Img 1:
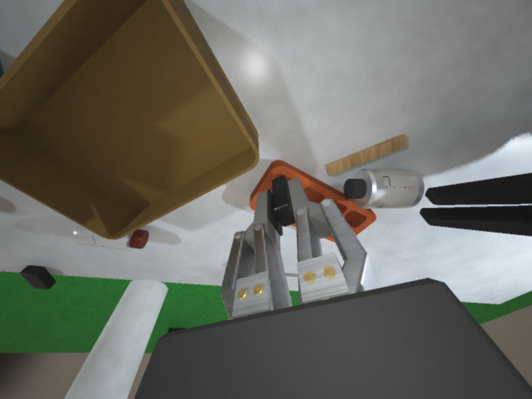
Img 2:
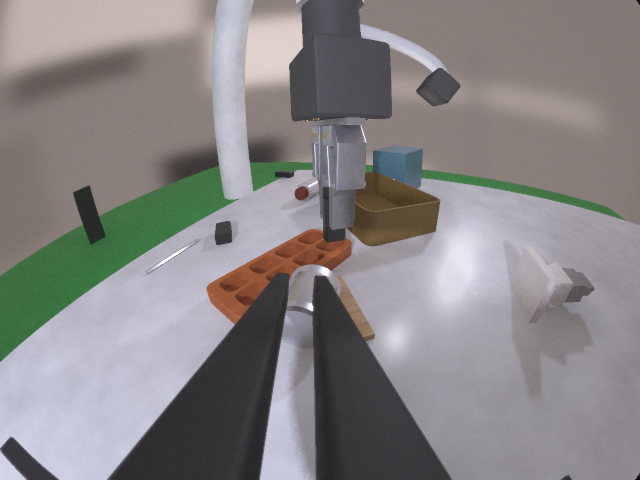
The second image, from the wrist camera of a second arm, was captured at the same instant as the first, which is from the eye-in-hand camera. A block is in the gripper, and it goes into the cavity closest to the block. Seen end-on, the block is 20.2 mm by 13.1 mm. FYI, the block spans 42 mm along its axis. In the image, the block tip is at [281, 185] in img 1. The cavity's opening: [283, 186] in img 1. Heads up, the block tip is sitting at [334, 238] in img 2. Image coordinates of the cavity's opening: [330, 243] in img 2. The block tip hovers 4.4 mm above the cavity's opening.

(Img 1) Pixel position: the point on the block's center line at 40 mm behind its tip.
[285, 214]
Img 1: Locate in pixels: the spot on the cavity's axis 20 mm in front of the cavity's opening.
[286, 199]
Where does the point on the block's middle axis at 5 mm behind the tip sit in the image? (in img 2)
[334, 234]
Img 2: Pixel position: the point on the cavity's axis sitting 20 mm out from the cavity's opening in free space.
[329, 225]
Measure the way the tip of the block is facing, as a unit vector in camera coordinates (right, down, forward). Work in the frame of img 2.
[0.04, 0.91, 0.42]
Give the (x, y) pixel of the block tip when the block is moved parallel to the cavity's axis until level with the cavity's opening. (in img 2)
[334, 242]
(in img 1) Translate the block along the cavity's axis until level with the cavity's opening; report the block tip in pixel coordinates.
[281, 183]
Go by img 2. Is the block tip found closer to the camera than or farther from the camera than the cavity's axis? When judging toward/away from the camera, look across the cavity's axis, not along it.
farther
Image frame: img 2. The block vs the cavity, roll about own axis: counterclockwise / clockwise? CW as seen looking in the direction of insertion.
clockwise
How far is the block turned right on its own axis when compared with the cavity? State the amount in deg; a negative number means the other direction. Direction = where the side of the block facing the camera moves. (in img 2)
-33
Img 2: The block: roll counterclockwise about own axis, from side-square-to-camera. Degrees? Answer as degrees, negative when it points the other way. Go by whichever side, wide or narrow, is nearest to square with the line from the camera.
20
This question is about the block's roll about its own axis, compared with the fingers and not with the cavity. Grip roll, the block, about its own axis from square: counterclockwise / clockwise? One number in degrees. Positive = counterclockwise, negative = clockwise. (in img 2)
0
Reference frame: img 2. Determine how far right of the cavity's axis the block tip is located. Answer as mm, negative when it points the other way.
4.1
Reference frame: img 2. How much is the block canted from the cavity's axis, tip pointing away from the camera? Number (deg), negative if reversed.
-2
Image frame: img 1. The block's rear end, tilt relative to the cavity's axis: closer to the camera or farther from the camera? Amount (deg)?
closer, 2°
